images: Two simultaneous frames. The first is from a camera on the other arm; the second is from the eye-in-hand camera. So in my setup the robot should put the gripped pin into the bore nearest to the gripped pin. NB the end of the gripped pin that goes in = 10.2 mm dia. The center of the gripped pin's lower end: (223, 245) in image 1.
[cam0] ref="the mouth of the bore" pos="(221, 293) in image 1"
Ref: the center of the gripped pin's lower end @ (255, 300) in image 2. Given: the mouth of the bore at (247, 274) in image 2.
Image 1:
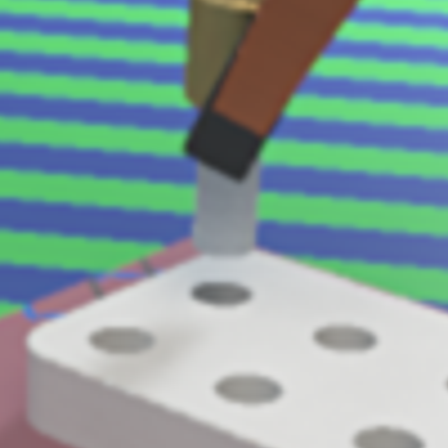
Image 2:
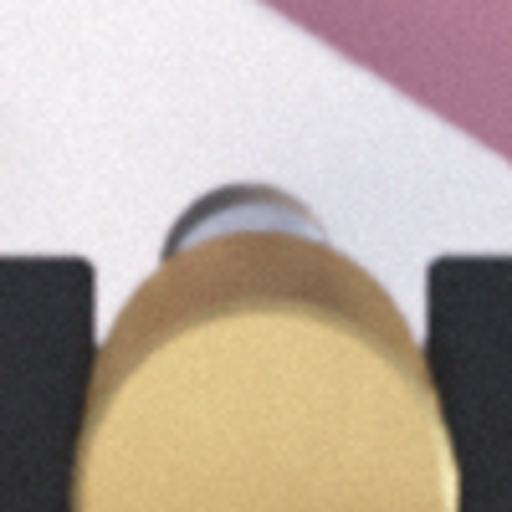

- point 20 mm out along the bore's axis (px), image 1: (227, 179)
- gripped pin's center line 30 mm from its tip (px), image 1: (236, 69)
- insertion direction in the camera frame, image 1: [-0.05, 0.89, 0.45]
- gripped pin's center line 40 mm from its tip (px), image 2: (263, 484)
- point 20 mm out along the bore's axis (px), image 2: (267, 337)
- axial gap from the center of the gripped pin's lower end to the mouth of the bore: 8.6 mm
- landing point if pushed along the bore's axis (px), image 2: (247, 274)
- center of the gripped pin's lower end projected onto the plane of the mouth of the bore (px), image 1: (221, 293)
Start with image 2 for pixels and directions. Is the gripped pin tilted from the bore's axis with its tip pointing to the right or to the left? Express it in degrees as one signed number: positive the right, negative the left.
+3
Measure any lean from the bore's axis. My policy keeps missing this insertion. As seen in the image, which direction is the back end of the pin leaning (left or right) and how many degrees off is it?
Left, 3 degrees
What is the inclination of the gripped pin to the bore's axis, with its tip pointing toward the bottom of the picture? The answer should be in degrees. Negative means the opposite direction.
-1
